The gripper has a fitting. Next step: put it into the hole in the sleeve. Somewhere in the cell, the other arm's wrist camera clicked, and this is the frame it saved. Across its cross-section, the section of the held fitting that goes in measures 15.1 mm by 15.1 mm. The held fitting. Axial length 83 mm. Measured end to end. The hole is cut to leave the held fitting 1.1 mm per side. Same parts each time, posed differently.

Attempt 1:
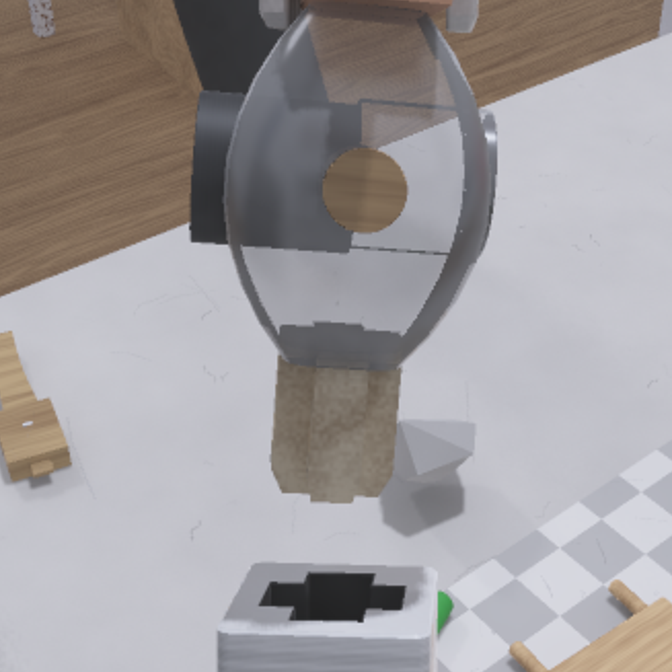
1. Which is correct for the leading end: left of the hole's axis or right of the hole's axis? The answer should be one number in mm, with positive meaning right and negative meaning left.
-0.8
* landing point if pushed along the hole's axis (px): x=328, y=589

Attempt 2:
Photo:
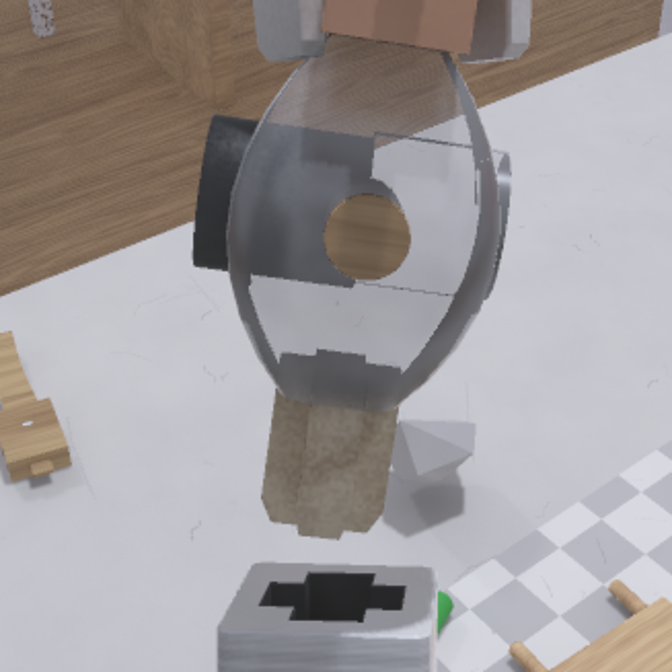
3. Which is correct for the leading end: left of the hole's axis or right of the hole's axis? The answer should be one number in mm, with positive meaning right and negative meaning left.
-2.0
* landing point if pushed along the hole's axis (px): x=318, y=594

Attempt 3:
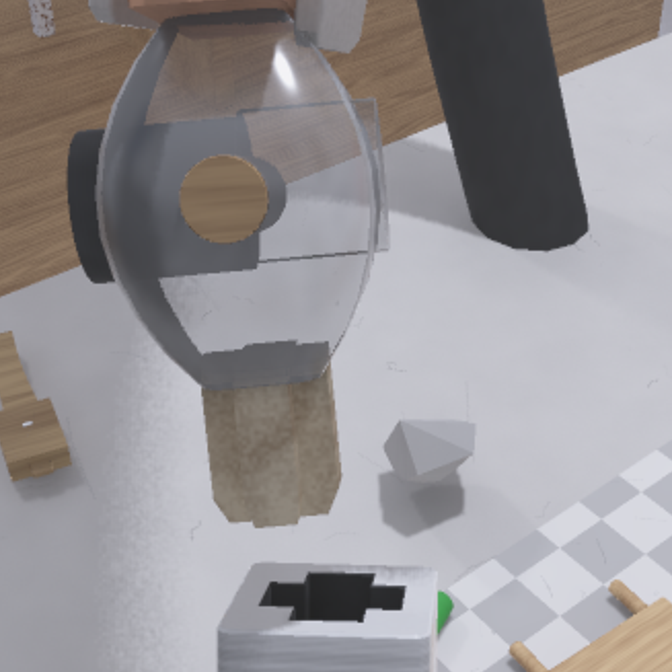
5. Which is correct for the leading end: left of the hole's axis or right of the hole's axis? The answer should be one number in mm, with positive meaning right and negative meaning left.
-6.6
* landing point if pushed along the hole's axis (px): x=281, y=604

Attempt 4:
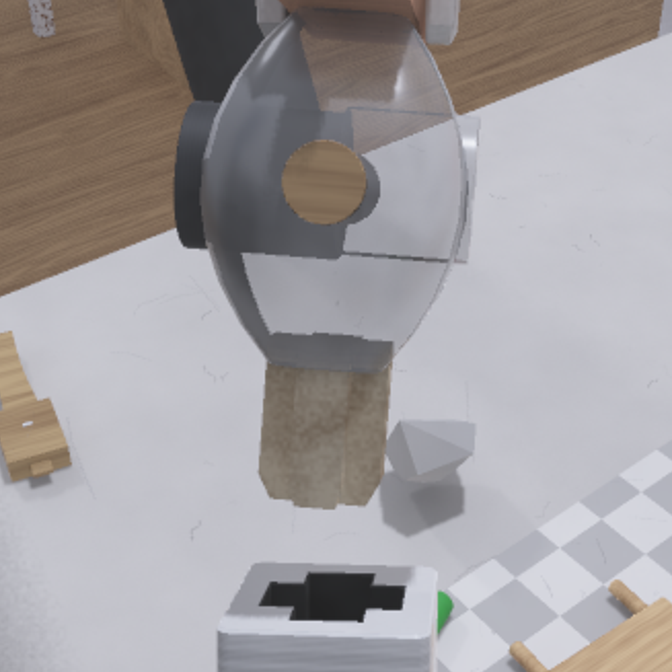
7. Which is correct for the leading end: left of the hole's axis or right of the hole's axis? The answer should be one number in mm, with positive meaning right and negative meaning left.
-1.9
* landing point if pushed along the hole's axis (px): x=319, y=592

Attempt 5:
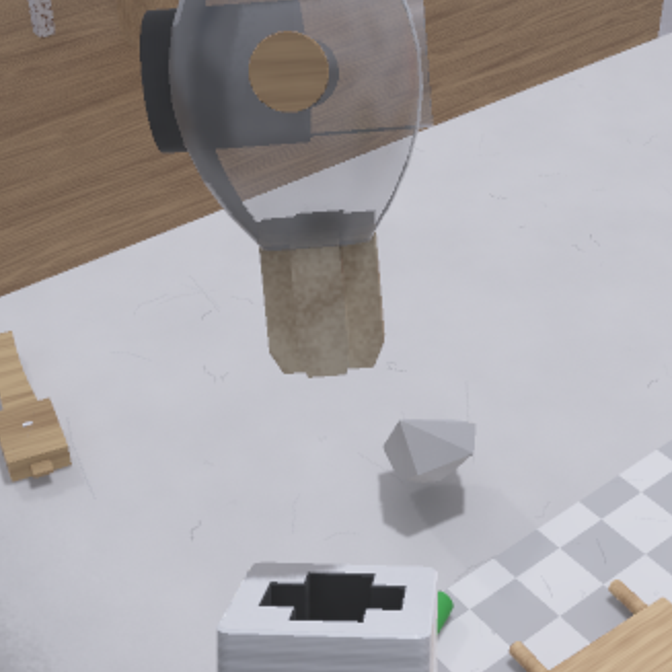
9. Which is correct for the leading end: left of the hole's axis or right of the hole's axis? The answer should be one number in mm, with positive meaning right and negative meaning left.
-0.8
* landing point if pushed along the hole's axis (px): x=328, y=558

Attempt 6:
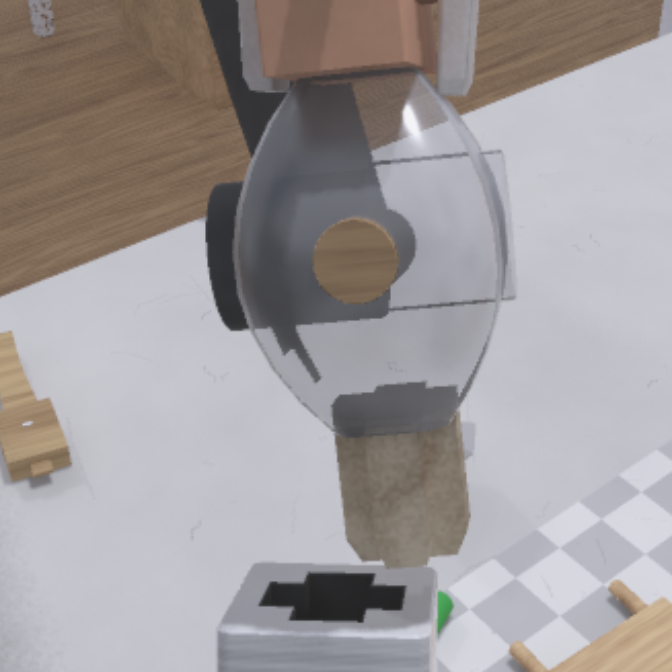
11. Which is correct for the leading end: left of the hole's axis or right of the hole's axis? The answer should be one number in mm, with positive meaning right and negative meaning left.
9.7
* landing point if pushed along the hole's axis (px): x=411, y=595

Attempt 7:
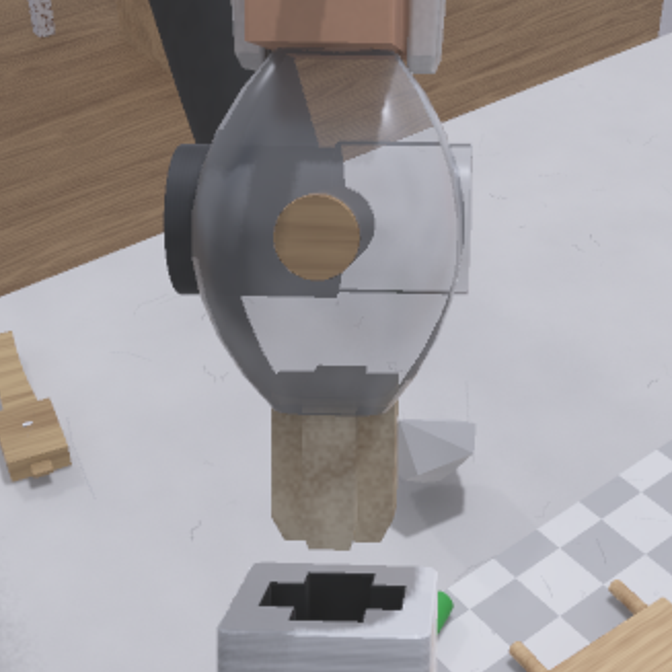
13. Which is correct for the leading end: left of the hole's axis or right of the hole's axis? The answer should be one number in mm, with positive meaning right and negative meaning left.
0.0
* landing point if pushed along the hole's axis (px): x=334, y=595
